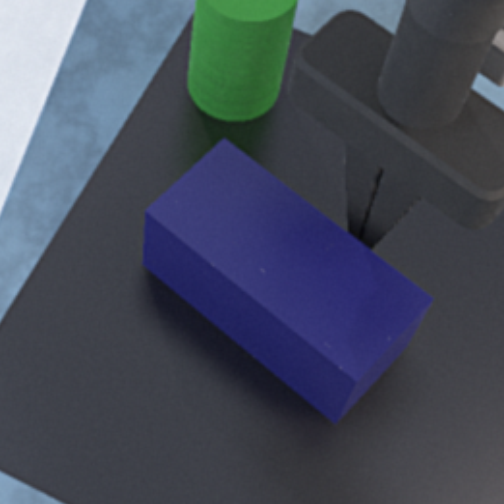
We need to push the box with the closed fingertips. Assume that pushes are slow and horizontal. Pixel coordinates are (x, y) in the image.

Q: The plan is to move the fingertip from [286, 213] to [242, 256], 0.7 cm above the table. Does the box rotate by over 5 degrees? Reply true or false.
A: true
